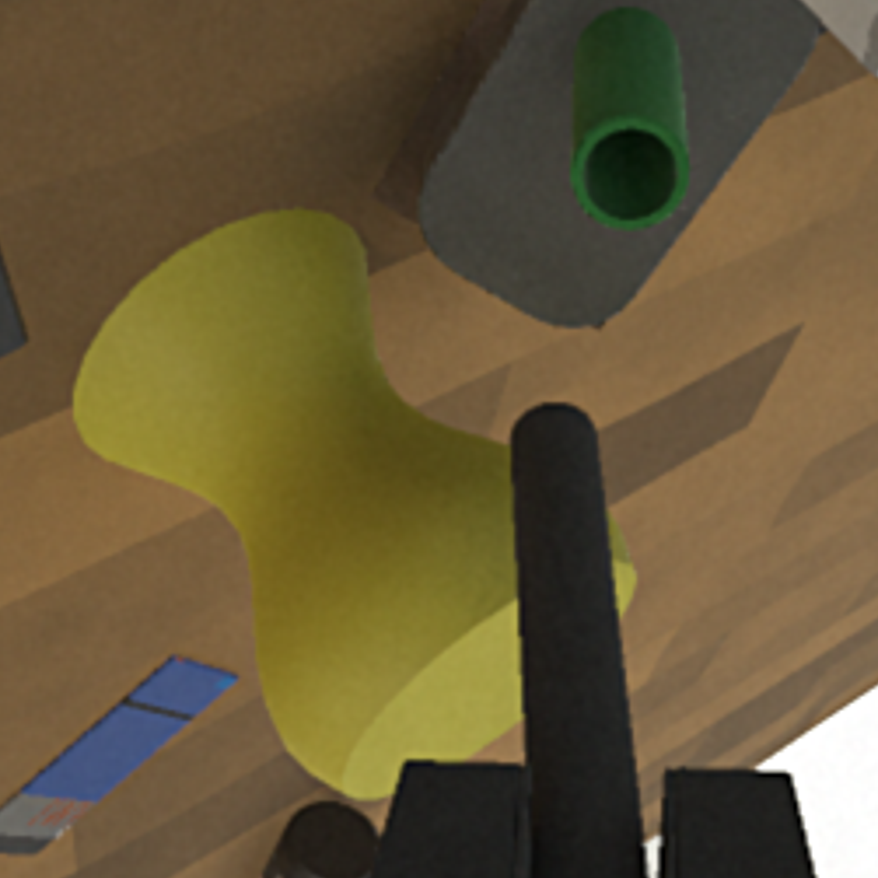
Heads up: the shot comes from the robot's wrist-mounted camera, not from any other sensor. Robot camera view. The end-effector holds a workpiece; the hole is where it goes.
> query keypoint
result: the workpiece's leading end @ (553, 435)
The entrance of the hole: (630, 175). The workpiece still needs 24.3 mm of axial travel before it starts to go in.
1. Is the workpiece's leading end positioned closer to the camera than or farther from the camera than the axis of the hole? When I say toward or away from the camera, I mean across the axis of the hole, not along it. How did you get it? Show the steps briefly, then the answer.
Tip at (553, 435), hole at (630, 175)
Gap along the axis ≈ 24.3 mm
Pushed straight in, it lands at (557, 322)
Its miss has a component of 147.1 px farther from the camera
Scale that way ≈ 7.99 px/mm
Offset = 147.1 / 7.99 = 18.4 mm
So: Farther

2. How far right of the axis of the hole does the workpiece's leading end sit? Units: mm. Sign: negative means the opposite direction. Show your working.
Tip at (553, 435), hole at (630, 175)
Gap along the axis ≈ 24.3 mm
Pushed straight in, it lands at (557, 322)
Its miss has a component of 72.2 px left
Scale that way ≈ 8.54 px/mm
Offset = 72.2 / 8.54 = 8.5 mm
So: -8.5

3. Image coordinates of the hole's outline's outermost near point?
(631, 128)

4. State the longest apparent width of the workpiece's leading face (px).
72 px

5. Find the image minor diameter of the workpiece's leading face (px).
61 px

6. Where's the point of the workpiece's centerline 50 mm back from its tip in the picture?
(579, 752)

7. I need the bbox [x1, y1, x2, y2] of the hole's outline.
[582, 128, 677, 220]

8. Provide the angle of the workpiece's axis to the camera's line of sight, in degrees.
33°

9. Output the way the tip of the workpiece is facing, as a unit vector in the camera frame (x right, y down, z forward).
[-0.05, -0.70, 0.71]

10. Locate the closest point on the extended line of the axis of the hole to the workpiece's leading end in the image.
(633, 281)
